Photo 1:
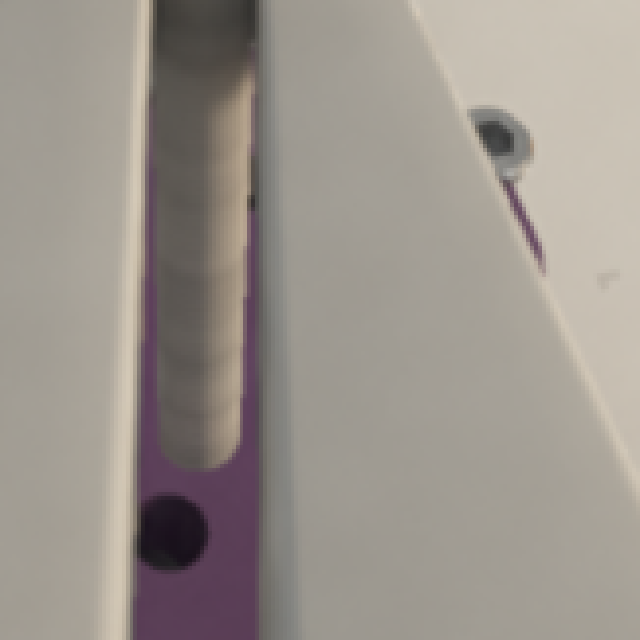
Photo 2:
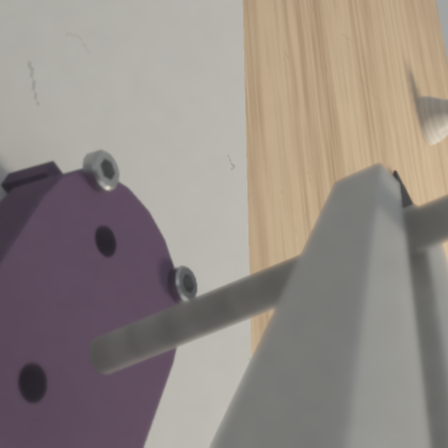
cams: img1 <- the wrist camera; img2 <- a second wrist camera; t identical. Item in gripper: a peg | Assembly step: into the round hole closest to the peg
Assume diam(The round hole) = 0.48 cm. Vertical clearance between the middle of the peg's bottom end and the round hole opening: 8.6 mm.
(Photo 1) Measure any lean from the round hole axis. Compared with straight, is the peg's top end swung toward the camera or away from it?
The top end is swung toward the camera.
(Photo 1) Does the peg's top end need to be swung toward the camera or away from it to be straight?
The top end needs to be swung away from the camera.
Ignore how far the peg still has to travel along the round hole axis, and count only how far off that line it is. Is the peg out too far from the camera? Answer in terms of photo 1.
Yes
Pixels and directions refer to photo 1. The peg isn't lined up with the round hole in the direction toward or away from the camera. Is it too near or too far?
Too far
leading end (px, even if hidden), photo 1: x=198, y=437
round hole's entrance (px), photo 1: x=168, y=531
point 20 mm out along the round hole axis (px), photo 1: x=240, y=359
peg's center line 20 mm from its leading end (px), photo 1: x=201, y=244
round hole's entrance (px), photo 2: x=32, y=382
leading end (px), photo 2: x=100, y=356
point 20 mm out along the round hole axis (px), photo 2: x=184, y=346
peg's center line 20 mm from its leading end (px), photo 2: x=235, y=302
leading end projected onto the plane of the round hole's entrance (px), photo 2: x=37, y=371
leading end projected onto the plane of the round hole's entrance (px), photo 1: x=170, y=507
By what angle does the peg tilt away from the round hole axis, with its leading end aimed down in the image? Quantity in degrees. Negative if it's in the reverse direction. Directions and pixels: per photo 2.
+7
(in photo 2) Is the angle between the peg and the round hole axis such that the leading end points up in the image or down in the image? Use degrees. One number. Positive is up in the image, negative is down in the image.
-7
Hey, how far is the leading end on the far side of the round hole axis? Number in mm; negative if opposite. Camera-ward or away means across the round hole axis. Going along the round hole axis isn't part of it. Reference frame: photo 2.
+1.0
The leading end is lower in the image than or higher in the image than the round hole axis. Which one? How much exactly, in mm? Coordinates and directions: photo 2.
1.2 mm higher
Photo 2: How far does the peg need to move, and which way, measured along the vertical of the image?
1.2 mm toward the bottom
